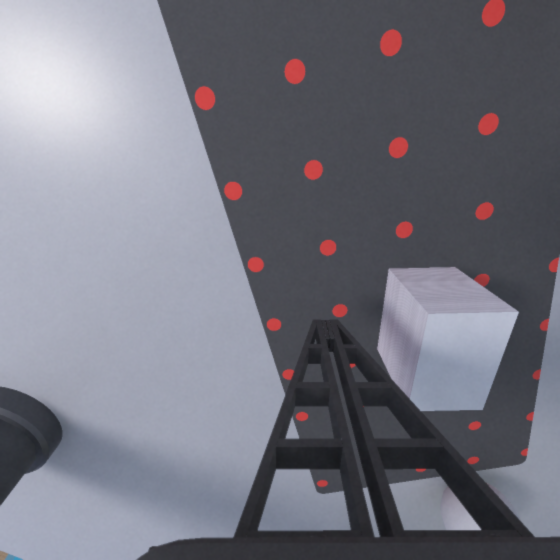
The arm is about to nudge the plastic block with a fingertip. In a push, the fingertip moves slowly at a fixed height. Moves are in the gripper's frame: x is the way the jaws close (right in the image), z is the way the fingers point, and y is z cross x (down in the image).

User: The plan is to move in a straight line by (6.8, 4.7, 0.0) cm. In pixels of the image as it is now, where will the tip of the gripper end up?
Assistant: (430, 391)

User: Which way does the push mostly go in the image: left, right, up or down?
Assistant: right

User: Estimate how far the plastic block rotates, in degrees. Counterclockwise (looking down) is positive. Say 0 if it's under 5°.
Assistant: 31

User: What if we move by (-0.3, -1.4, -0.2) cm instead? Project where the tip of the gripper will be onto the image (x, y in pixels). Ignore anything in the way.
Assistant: (322, 307)

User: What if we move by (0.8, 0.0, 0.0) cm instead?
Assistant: (339, 326)
